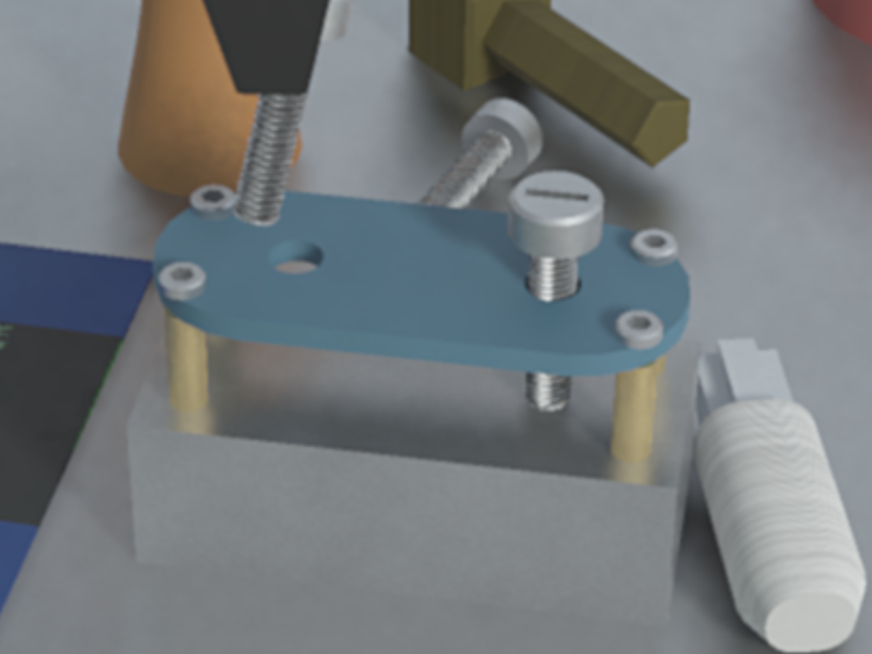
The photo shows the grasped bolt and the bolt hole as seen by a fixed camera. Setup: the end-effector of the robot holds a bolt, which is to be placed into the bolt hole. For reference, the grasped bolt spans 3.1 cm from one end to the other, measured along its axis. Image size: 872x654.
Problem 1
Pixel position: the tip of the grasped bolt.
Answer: [254, 216]
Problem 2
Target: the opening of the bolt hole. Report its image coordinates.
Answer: [295, 256]
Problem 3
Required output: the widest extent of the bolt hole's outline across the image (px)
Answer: 56
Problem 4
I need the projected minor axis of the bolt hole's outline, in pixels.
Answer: 32
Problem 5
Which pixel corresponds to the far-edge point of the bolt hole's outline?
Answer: [295, 240]
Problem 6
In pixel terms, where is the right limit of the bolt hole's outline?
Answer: [323, 255]
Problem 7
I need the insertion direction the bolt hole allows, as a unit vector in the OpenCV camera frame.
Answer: [0.00, 0.78, 0.62]
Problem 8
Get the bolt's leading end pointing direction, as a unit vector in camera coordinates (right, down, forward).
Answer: [-0.23, 0.88, 0.41]
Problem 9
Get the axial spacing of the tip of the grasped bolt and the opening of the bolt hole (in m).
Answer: 0.006
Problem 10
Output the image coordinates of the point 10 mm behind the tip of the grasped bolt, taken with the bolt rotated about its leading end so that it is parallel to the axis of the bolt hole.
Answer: [252, 149]
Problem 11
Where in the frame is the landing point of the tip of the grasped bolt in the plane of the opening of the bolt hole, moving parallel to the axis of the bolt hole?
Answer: [256, 256]
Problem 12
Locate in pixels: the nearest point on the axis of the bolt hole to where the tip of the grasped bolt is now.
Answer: [294, 216]
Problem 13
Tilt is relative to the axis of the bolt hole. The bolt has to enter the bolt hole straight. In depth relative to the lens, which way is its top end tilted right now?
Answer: Away from the lens
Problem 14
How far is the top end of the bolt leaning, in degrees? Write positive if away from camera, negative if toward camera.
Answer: +13°
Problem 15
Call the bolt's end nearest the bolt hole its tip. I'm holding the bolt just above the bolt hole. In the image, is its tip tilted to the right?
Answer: No
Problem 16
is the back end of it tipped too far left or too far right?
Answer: right
